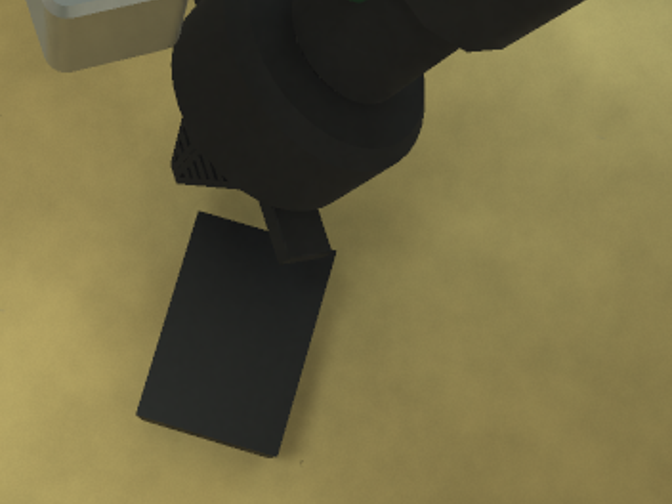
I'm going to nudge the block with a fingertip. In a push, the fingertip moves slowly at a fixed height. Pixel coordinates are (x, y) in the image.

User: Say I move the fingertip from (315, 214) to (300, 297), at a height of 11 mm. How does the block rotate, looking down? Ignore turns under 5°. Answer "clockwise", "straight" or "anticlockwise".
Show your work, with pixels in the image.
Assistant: In the image, it goes mostly down.
The center of mass is at (234, 340).
The push's line passes right of the center of mass.
Pushing down, right of the center of mass, turns it clockwise.
Answer: clockwise
